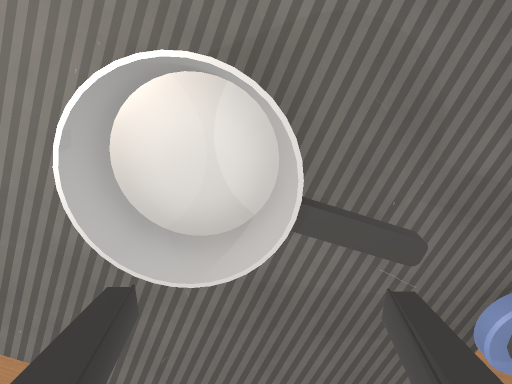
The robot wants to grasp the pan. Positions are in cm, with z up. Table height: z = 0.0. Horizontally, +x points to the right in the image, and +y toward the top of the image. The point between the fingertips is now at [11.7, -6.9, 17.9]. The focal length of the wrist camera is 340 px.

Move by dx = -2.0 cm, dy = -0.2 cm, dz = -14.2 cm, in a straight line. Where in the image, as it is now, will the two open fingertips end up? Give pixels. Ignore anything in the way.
[178, 170] and [288, 171]

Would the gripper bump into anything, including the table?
Yes.

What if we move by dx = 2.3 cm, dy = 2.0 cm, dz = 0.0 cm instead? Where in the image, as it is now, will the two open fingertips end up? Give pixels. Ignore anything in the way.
[205, 244] and [472, 247]

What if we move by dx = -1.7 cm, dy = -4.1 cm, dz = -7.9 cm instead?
[164, 267] and [299, 269]

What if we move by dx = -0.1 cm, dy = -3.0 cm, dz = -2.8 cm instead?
[166, 314] and [349, 317]

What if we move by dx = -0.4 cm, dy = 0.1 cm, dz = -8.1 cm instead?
[180, 199] and [325, 200]

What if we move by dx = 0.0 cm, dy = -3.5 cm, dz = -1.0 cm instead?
[157, 357] and [362, 361]

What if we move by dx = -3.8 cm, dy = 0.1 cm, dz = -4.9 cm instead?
[90, 225] and [262, 227]

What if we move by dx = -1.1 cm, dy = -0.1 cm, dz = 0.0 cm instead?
[102, 302] and [347, 306]
